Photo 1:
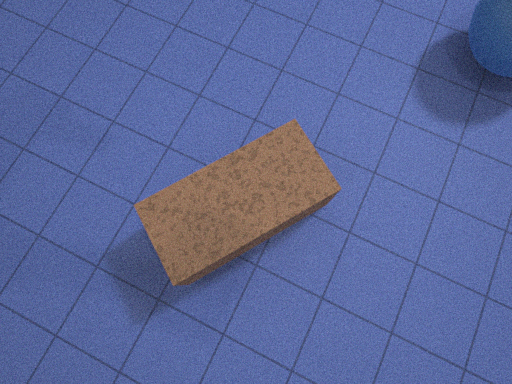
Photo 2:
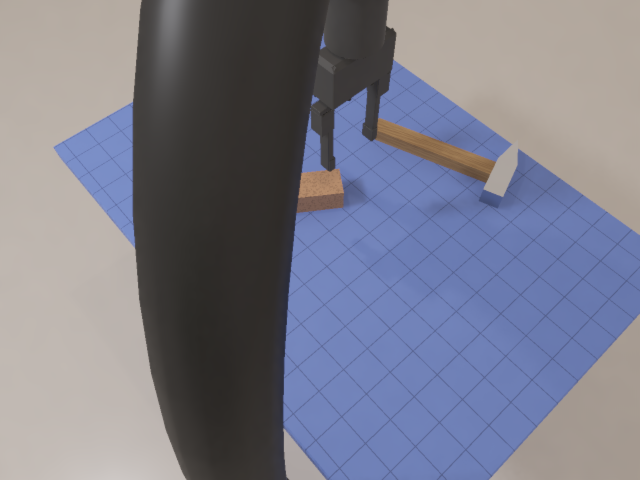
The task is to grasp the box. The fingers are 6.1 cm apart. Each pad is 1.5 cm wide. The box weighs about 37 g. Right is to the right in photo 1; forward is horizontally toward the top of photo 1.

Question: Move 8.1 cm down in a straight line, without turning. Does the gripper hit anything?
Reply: No
